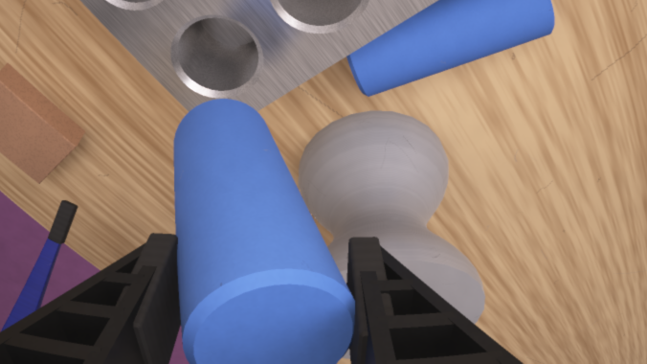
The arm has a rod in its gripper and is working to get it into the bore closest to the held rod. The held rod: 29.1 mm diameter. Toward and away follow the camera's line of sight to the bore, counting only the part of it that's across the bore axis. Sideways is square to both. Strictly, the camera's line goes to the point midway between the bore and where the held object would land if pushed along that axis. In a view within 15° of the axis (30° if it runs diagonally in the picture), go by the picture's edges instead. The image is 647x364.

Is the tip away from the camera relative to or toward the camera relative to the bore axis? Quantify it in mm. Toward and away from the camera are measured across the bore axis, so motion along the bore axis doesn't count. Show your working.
Tip at [221, 143], bore at [216, 58]
Gap along the axis ≈ 35.2 mm
Pushed straight in, it lands at [238, 81]
Its miss has a component of 15.3 px away from the camera
Scale that way ≈ 2.4 px/mm
Offset = 15.3 / 2.4 = 6.4 mm
=> 6.4 mm away
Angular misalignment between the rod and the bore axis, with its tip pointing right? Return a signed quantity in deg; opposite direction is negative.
-10
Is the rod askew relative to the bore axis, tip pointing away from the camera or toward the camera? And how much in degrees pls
19° away
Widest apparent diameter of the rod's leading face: 85 px
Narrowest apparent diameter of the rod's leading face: 78 px
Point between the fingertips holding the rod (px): [264, 271]
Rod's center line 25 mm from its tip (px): [231, 181]
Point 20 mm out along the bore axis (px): [205, 89]
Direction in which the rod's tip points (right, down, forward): [-0.26, -0.33, 0.91]
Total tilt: 22°
